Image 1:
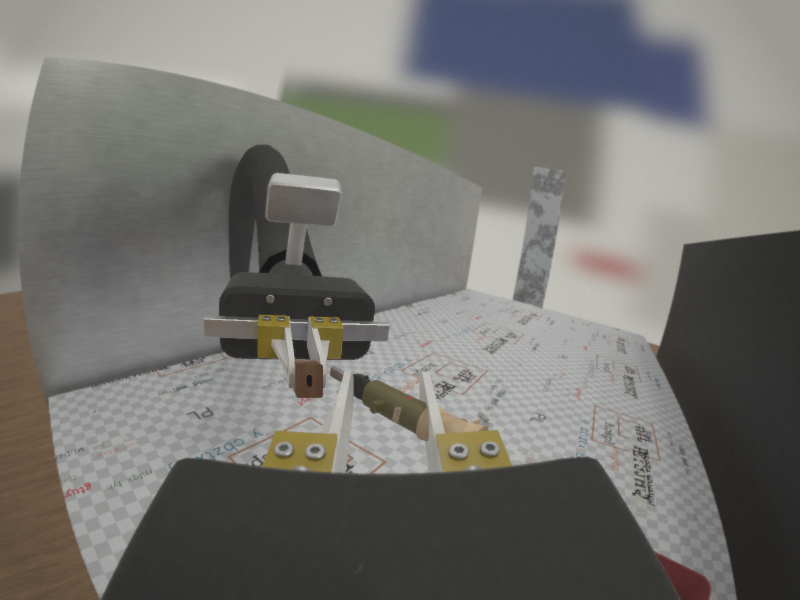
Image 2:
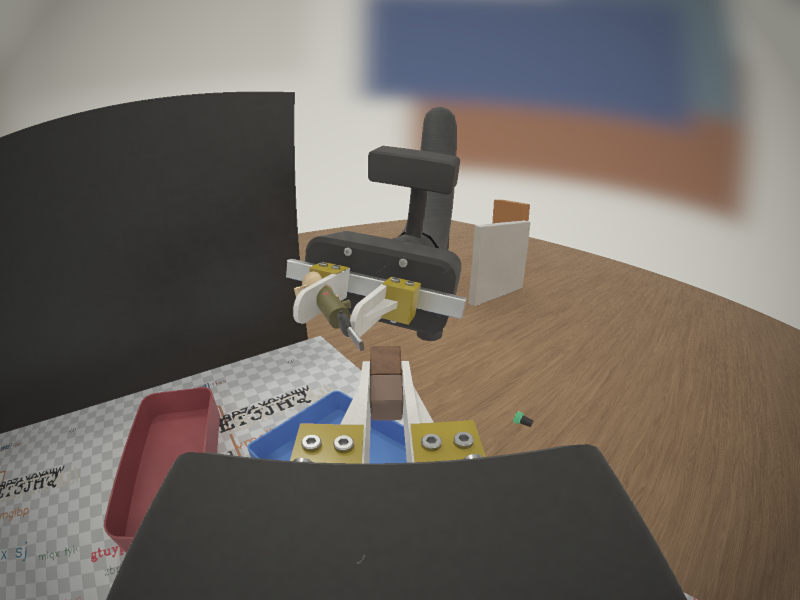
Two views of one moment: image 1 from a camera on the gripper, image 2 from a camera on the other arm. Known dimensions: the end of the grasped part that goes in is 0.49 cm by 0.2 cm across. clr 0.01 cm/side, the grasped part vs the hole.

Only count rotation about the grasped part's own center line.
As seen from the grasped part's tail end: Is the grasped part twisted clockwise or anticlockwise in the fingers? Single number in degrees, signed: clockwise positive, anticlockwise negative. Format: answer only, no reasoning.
13

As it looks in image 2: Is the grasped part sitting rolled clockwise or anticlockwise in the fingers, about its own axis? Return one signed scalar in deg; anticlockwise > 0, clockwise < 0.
13

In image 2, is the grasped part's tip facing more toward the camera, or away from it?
Toward
